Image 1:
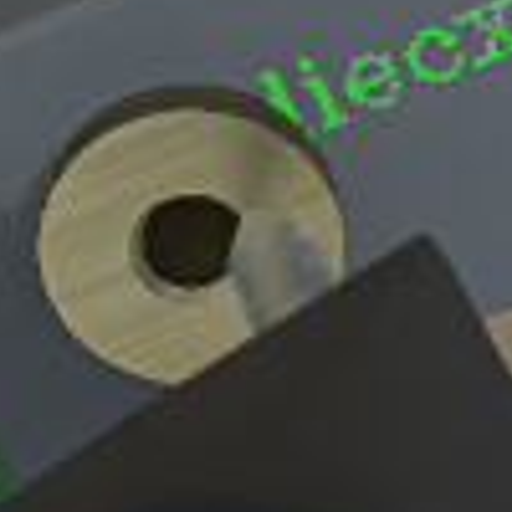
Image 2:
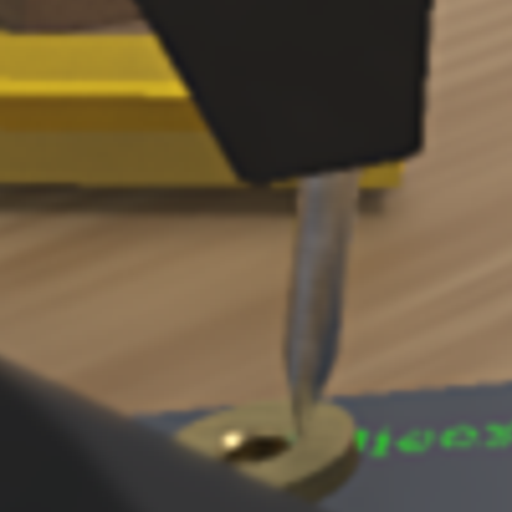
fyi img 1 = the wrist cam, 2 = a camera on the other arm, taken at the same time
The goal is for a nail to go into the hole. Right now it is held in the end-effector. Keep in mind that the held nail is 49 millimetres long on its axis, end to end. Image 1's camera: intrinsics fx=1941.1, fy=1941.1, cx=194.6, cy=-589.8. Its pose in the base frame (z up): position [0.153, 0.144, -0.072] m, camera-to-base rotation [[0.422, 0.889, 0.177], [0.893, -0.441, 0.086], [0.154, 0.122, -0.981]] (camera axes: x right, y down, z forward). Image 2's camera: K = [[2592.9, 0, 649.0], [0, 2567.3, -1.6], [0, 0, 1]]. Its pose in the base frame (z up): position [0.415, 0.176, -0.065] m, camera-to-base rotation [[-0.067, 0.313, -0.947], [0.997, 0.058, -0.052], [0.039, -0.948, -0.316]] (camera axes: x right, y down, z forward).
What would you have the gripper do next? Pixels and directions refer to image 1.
Swing the nail's back end 9 degrees left and 14 degrees farther from the camera, pivoting on its tip. Move the nail 3 mm left and 2 mm farther from the camera. Then push it straight in.
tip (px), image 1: (249, 215)
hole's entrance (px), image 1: (191, 249)
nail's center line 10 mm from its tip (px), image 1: (284, 282)
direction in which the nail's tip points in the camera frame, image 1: [-0.15, 0.06, 0.99]
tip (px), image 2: (300, 434)
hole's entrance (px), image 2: (255, 445)
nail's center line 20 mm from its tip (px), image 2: (325, 215)
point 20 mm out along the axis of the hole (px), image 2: (213, 237)
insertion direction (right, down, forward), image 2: [0.13, 0.94, 0.30]
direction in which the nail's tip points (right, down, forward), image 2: [-0.13, 0.98, 0.16]
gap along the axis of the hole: 0 mm
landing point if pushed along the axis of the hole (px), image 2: (301, 437)
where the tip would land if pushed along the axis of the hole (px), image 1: (248, 212)
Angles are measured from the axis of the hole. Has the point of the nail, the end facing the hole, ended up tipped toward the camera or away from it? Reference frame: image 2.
Toward the camera
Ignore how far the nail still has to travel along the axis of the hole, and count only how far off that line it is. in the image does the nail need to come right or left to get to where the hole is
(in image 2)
left
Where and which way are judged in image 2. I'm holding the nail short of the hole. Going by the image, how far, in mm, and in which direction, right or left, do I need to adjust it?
4 mm, left
